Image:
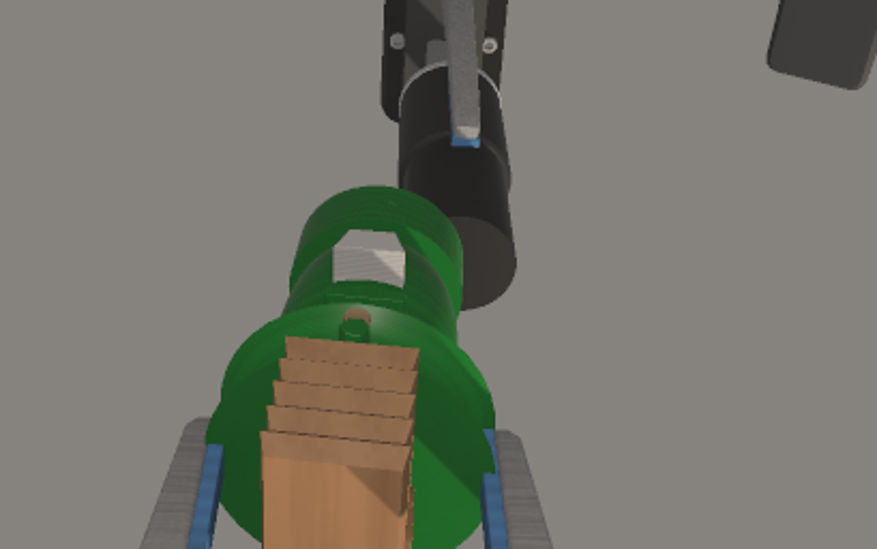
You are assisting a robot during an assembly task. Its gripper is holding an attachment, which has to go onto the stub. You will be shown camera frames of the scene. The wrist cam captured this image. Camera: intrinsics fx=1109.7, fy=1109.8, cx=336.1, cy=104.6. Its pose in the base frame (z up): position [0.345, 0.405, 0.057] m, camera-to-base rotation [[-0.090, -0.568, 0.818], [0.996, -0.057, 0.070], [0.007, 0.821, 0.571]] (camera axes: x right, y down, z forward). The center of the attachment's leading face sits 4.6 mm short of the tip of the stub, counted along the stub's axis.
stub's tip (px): (459, 264)
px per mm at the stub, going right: 5.5
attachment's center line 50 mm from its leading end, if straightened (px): (369, 463)
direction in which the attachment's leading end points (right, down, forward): [0.12, -0.44, 0.89]
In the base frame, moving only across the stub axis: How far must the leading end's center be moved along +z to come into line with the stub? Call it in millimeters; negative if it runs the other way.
+4
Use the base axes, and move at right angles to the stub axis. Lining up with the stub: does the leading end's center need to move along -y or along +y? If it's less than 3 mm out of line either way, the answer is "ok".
+y
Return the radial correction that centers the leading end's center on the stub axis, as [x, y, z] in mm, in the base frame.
[-2.8, 14.0, 4.3]
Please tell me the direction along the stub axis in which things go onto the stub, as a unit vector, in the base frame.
[0.98, 0.15, 0.14]
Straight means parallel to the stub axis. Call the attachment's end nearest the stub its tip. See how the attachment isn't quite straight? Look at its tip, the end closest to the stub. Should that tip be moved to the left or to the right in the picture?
Left
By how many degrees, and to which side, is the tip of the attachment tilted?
3.3° to the right
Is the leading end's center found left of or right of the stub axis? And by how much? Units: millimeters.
left, 14 mm
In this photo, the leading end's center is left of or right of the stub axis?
left
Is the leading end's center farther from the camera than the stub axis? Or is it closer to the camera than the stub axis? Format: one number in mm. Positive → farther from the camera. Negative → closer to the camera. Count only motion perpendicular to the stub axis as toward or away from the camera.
-5
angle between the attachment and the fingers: 4.8 degrees
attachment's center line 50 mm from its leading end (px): (348, 462)
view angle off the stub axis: 34.6 degrees
